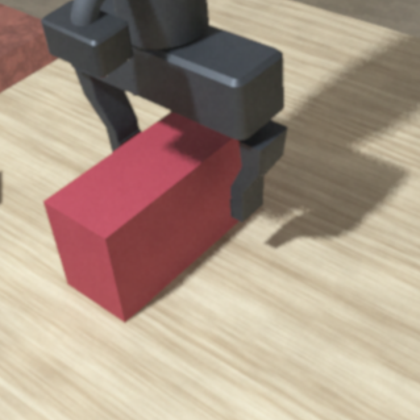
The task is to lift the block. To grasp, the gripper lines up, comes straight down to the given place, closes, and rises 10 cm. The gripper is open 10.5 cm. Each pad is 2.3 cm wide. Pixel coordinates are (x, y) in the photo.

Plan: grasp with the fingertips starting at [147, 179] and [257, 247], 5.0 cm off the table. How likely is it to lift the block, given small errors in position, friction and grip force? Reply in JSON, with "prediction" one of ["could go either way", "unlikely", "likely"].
{"prediction": "unlikely"}
